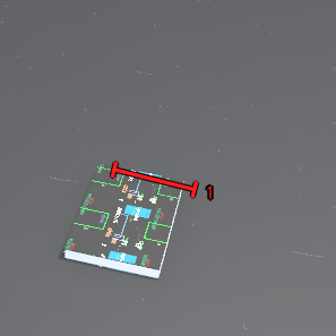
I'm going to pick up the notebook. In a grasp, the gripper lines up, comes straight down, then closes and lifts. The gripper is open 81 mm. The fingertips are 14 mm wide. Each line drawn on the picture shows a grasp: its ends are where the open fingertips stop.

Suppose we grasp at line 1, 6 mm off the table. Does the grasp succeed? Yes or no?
No
